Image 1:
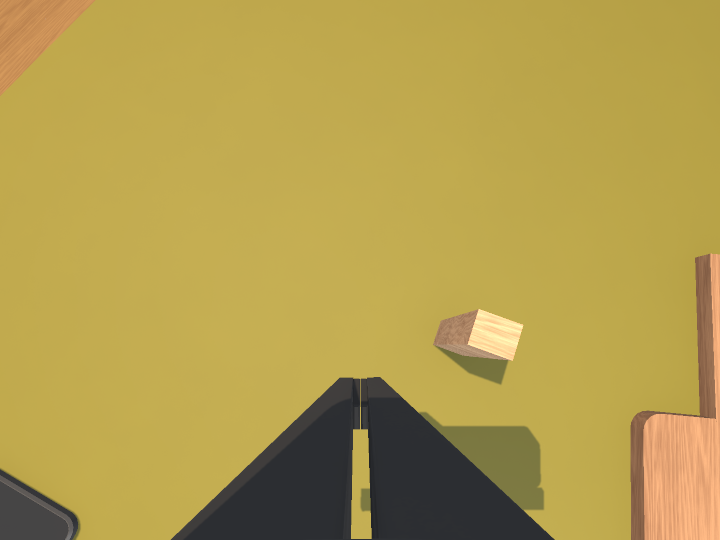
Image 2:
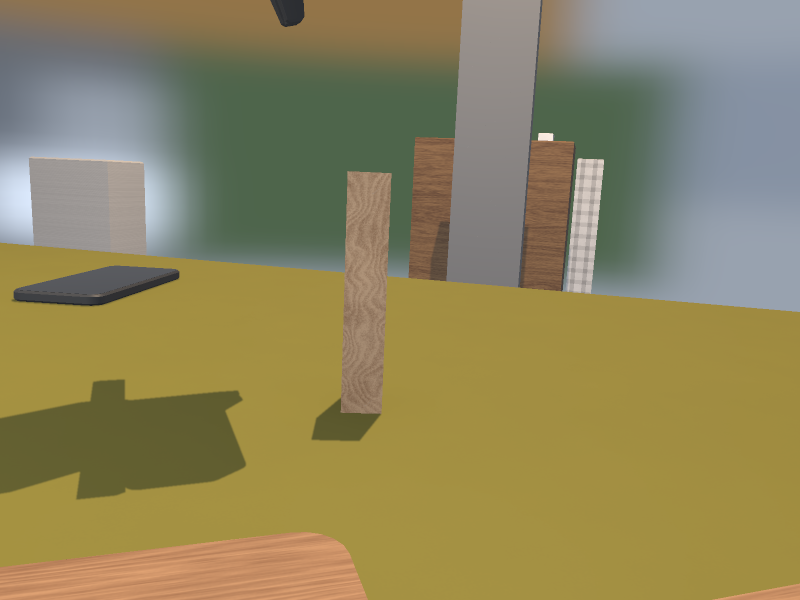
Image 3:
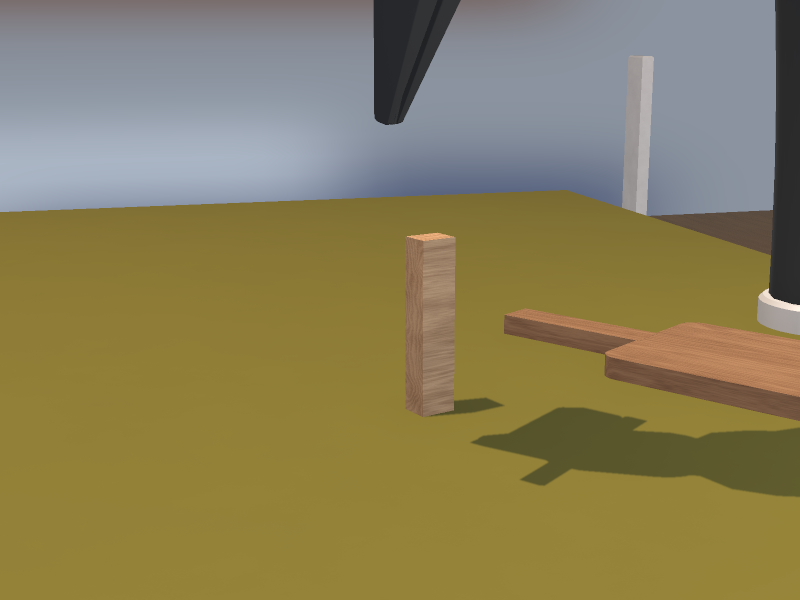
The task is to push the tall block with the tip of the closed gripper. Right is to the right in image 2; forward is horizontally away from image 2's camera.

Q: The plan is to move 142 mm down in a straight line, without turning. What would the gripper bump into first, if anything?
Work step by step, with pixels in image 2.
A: Path of the gripper's tip: (293, 23) to (289, 318)
Height above the table: 168 mm to 26 mm
Nothing is in the way.
Answer: Nothing
